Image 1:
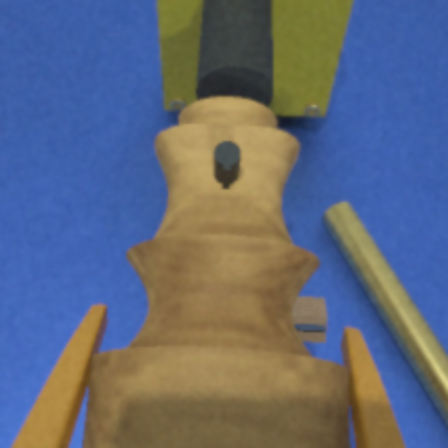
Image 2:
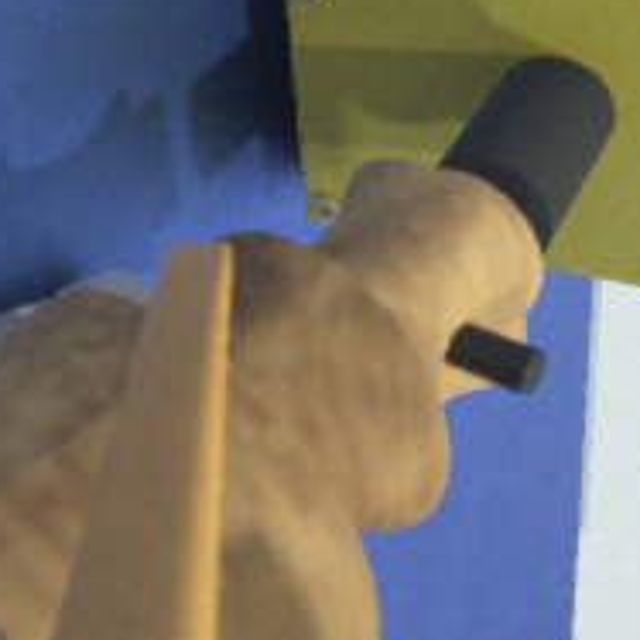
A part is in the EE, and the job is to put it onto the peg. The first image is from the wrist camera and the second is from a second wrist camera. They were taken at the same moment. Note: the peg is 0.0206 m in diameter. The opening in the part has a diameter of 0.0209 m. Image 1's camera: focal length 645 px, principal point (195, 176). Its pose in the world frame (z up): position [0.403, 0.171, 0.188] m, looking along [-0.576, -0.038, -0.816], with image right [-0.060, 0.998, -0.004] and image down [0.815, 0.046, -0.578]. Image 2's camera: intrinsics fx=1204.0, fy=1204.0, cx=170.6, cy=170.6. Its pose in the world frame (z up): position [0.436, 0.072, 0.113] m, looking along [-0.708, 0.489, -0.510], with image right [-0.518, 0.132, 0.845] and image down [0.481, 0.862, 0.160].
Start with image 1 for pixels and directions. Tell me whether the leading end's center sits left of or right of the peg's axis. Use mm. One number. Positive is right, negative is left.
-2
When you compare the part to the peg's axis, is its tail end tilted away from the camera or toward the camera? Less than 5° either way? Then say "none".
away
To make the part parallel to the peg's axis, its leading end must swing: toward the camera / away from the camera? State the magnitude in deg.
away, 12°
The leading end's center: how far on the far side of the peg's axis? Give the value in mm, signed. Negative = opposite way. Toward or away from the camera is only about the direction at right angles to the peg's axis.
-1
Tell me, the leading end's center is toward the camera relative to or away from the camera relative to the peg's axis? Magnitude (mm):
toward, 1 mm
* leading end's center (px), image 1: (227, 121)
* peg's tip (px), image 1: (234, 93)
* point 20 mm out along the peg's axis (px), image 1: (232, 153)
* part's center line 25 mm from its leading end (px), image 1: (224, 213)
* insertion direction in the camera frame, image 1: [0.06, -0.81, 0.58]
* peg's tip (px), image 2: (483, 217)
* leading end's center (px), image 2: (464, 245)
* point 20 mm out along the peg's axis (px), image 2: (435, 290)
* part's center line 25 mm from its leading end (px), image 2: (363, 335)
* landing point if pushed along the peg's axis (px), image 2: (488, 209)
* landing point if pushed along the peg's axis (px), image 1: (228, 91)
